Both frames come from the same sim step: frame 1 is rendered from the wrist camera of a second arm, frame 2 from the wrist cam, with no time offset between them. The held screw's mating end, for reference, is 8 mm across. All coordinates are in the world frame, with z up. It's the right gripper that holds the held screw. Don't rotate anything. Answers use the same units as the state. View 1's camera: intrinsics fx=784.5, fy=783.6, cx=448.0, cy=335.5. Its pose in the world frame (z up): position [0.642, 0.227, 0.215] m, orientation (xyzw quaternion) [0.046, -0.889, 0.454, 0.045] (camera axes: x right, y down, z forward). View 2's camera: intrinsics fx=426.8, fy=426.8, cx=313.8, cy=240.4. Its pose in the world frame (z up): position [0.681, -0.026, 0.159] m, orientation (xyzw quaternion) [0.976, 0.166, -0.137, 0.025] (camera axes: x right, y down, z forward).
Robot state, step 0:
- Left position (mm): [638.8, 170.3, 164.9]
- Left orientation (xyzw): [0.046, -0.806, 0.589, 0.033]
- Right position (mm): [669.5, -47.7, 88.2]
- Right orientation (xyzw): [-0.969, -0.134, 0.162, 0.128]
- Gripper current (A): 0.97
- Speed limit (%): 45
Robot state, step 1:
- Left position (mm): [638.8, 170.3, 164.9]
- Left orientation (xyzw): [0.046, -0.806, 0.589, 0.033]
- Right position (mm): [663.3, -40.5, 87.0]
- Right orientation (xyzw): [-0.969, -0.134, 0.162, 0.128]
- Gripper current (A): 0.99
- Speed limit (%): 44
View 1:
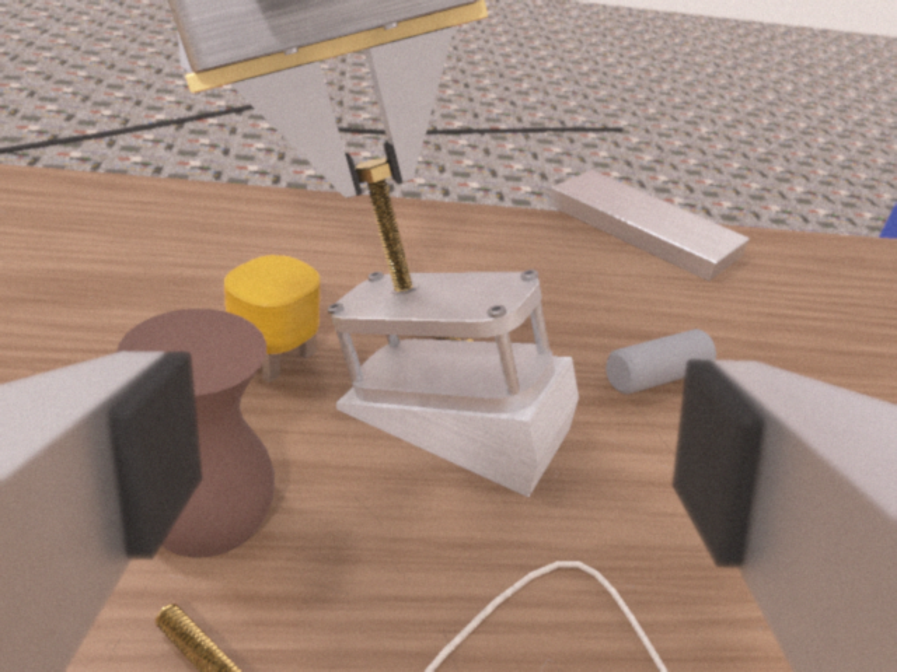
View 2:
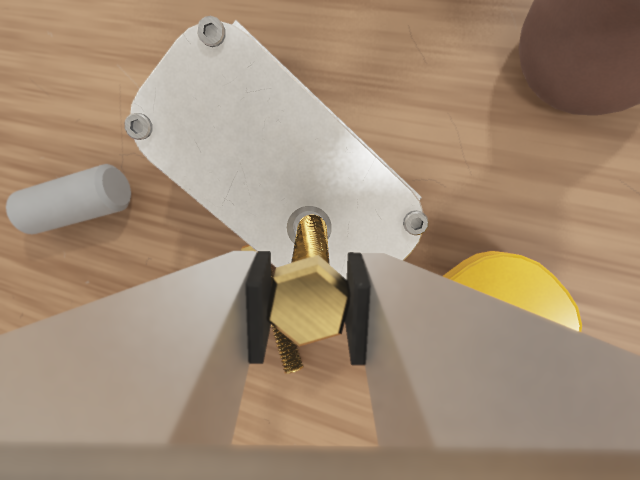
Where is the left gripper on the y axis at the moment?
170.3
